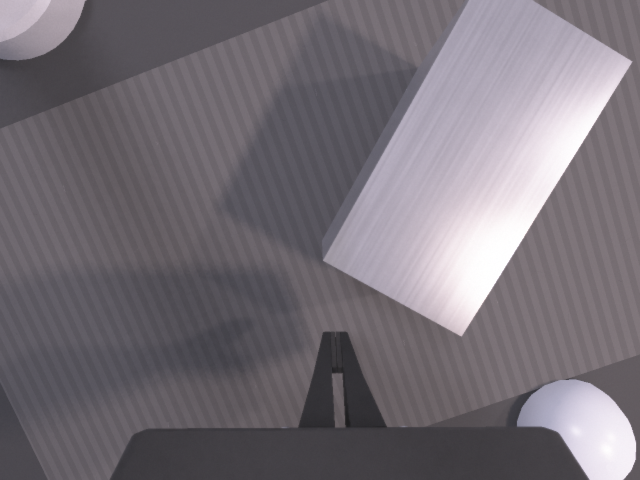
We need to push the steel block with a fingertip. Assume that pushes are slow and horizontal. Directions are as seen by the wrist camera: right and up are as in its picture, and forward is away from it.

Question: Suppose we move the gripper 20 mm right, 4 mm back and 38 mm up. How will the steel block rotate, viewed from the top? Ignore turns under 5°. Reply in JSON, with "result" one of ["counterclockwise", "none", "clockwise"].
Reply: {"result": "none"}

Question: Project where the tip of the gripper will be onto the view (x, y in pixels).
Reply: (379, 254)

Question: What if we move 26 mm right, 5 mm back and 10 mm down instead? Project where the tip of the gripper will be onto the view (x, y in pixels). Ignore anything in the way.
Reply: (391, 359)

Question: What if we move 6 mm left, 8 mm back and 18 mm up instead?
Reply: (322, 300)

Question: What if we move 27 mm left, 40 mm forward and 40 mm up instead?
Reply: (287, 248)

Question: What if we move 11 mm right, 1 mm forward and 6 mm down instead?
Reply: (358, 347)
